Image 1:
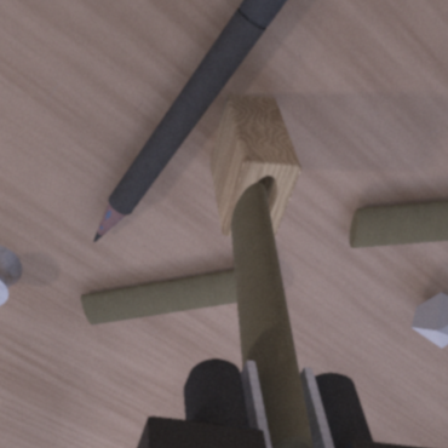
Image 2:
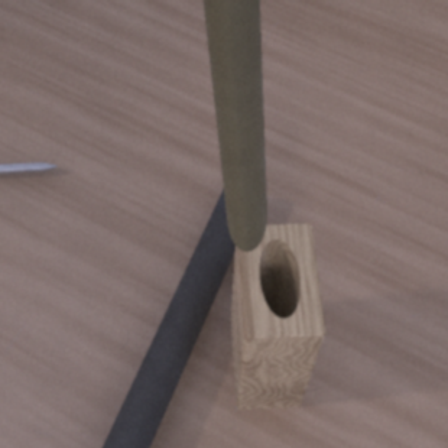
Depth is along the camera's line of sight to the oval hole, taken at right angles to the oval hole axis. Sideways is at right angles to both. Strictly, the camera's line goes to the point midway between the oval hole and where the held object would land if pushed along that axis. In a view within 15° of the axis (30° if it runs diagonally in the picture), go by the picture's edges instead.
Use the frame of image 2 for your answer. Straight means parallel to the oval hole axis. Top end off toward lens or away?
away
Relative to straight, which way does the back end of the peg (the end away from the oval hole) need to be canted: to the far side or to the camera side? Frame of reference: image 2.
Camera side
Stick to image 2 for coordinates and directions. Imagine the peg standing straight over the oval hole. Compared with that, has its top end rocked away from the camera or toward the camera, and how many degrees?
Away from the camera, 4 degrees.
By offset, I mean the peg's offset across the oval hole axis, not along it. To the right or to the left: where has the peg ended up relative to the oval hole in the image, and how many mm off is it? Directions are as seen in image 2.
To the left, 9.2 mm
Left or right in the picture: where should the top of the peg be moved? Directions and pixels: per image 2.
Right
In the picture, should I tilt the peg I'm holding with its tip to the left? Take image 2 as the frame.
Yes
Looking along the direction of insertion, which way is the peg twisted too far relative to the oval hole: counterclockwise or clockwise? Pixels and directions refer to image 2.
clockwise
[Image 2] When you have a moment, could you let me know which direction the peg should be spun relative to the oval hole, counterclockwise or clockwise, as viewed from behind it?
Counterclockwise
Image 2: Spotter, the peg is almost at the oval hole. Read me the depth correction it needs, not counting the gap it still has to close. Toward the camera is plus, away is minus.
+5.5 mm
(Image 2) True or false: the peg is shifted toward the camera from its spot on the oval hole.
False
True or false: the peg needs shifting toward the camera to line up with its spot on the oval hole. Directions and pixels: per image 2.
True
